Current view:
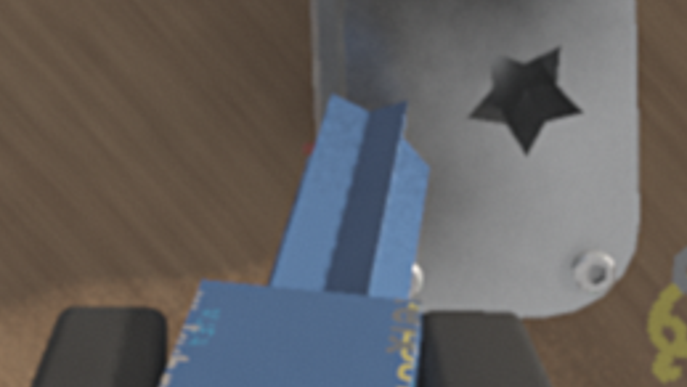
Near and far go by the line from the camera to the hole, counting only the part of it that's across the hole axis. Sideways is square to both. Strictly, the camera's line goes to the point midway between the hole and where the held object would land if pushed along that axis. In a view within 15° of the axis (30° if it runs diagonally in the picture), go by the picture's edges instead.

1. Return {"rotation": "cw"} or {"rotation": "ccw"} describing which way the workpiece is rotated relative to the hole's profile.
{"rotation": "cw"}

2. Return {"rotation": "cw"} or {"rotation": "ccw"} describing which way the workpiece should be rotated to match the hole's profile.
{"rotation": "ccw"}

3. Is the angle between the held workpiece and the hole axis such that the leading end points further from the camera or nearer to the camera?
nearer

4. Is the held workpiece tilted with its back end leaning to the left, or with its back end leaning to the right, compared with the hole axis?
left

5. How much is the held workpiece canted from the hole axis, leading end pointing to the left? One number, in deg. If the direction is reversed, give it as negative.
-13
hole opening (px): [525, 96]
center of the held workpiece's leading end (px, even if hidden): [369, 141]
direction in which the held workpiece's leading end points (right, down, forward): [0.16, -0.27, 0.95]

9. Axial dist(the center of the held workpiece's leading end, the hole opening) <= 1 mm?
no
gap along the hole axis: 11.0 mm
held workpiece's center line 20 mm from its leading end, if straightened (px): [382, 204]
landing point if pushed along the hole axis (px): [363, 113]
